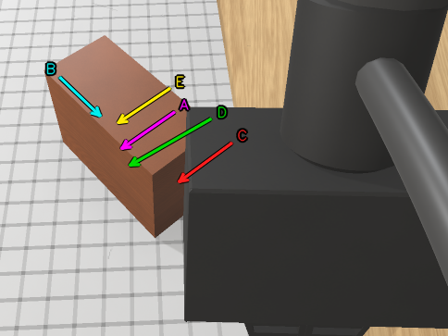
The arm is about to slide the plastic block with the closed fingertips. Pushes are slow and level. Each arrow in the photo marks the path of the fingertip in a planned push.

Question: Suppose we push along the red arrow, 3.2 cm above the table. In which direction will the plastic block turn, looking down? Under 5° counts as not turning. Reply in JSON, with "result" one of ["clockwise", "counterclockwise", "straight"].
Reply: {"result": "clockwise"}
